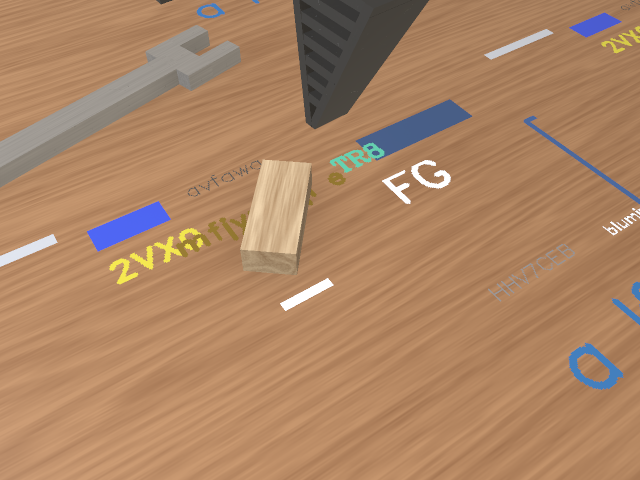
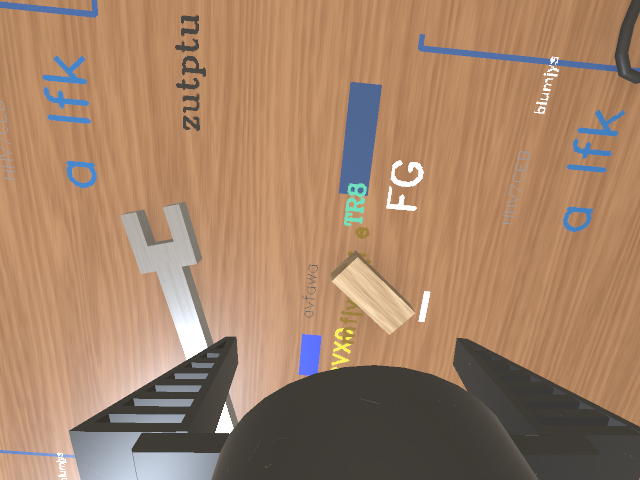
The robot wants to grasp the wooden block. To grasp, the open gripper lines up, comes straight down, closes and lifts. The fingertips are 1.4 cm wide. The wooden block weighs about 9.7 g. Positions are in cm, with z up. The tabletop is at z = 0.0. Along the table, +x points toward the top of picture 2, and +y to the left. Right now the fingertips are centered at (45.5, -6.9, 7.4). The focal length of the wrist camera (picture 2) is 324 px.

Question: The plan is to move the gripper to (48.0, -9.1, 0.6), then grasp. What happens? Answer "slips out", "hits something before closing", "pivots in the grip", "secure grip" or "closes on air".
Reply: slips out
